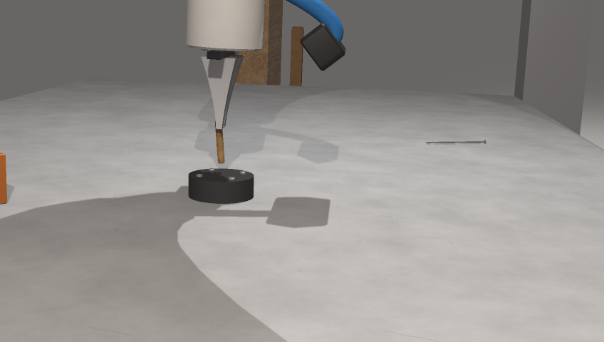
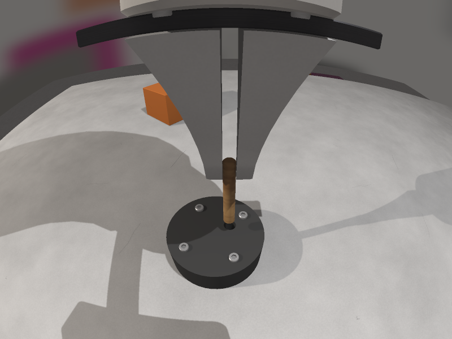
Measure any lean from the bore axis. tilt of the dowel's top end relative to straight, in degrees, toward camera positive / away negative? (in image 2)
-5°
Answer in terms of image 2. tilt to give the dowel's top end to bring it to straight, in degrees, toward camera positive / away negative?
+5°
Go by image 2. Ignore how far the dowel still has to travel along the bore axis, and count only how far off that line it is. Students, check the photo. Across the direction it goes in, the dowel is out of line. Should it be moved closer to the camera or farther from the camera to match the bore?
Farther
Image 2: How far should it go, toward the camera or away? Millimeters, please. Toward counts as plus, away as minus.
-3.3 mm
